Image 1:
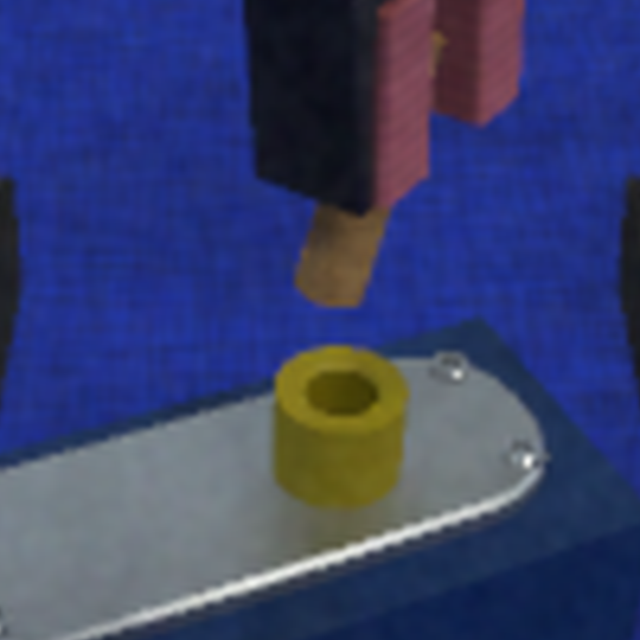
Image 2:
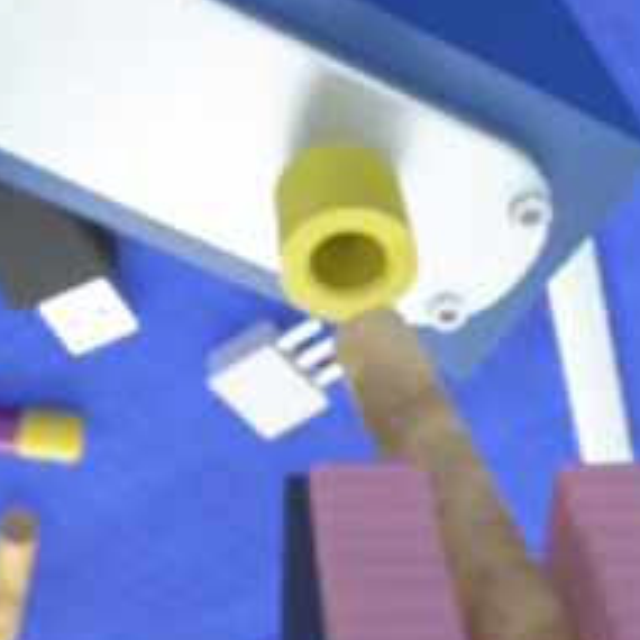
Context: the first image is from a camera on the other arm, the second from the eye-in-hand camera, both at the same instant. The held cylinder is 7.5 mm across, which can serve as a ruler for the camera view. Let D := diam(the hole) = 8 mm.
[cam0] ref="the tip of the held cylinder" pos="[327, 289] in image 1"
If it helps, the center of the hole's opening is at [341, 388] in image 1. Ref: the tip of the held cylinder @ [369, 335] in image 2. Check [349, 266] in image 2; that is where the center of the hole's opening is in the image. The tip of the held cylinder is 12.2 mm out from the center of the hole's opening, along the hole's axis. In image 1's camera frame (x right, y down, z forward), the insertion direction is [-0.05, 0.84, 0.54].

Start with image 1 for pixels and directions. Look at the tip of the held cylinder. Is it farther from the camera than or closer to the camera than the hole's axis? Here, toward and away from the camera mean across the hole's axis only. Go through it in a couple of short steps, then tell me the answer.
Image 1: tip at [327, 289], hole at [341, 388]
Image 2: tip at [369, 335], hole at [349, 266]
Let g be the gap along the axis, d the offset away from image 1's camera, and s the offset to the right in image 1
s ≈ -2.2 mm
In image 1 it looks 10.3 mm out along the axis: 0.76 g + 0.65 d = 10.3
In image 2 it looks 0.7 mm across the axis (right is positive): 0.94 d + 0.35 s = 0.7
Solving: g = 12.2 mm, d = 1.6 mm
Answer: Farther
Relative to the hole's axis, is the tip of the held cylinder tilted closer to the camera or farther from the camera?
Closer
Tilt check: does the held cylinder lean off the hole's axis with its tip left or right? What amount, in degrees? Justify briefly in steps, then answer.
Tip at [327, 289]
10 mm back along its center line: [353, 207]
If it were straight, that would be at [332, 212]
The difference has a component of 20.1 px right
At about 9.72 px/mm, that's 20.1 / 9.72 = 2.1 mm
Its rear end leans asin(2.1 / 10) = 12° that way, so its tip points left
Answer: Left, 12°
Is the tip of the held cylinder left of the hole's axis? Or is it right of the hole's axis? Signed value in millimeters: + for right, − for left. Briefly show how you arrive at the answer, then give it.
Tip at [327, 289], hole at [341, 388]
Gap along the axis ≈ 12.2 mm
Pushed straight in, it lands at [322, 377]
Its miss has a component of 20.2 px left
Scale that way ≈ 9.25 px/mm
Offset = 20.2 / 9.25 = 2.2 mm
Answer: -2.2
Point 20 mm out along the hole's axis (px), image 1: [352, 241]
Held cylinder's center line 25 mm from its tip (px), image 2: [503, 609]
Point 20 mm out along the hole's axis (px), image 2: [377, 427]
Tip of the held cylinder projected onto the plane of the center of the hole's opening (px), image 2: [352, 245]
